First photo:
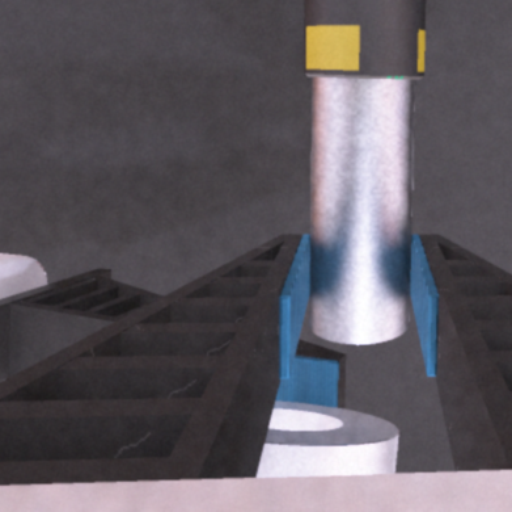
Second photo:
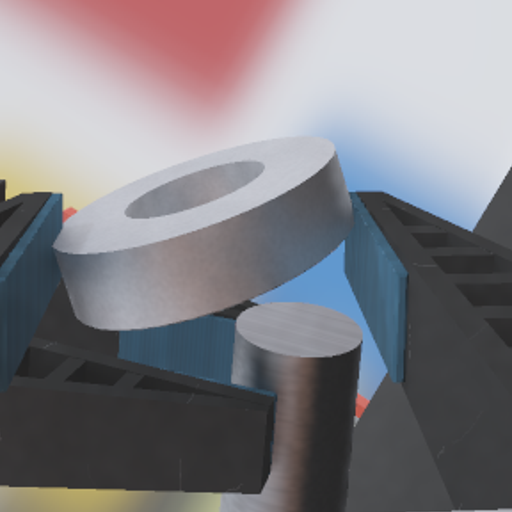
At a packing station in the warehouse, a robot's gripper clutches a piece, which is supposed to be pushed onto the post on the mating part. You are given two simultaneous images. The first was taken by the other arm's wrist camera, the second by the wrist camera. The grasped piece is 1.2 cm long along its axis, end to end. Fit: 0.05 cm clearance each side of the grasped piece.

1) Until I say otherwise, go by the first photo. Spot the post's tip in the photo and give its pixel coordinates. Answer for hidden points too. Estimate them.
[359, 322]
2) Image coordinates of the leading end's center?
[286, 418]
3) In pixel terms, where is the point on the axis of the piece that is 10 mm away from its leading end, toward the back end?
[279, 471]
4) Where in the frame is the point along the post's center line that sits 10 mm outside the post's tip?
[358, 364]
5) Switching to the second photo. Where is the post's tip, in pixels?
[299, 327]
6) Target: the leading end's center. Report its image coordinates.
[216, 256]
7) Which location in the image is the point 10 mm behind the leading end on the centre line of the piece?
[198, 199]
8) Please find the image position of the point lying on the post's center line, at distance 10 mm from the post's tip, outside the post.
[304, 273]
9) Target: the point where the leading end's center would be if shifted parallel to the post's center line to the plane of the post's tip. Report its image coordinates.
[208, 349]
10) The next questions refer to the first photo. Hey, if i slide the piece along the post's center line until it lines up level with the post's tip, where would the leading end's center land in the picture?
[287, 345]
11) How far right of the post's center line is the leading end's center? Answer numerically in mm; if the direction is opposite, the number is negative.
-16
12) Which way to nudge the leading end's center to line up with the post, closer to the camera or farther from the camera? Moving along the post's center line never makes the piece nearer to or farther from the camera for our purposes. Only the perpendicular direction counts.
farther
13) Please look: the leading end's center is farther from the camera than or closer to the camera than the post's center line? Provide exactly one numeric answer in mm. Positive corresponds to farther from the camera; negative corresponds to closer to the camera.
-11
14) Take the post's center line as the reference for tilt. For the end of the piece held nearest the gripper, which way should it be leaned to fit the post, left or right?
right
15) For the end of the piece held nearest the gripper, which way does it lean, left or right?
left
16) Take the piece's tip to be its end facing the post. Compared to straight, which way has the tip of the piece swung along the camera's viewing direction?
Away from the camera
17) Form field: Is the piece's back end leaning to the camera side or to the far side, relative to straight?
The back end leans 20.8° to the camera side.
